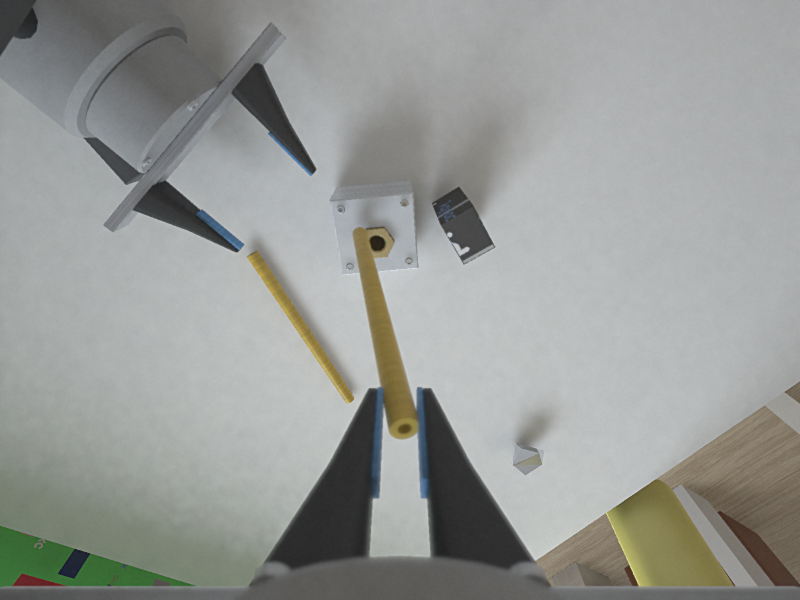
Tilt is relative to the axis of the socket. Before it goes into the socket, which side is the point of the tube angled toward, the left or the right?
It's angled toward the left.
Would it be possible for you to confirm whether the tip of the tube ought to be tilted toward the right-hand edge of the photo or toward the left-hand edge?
It ought to be tilted toward the right-hand edge.
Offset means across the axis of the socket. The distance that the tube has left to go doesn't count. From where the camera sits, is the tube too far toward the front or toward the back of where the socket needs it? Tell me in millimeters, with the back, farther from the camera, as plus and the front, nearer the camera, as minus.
-4.9 mm
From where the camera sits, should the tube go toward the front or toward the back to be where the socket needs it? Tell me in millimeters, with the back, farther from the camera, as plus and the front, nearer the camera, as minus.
+4.9 mm
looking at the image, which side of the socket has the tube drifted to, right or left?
left
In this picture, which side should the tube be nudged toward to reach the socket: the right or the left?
It should be nudged toward the right.
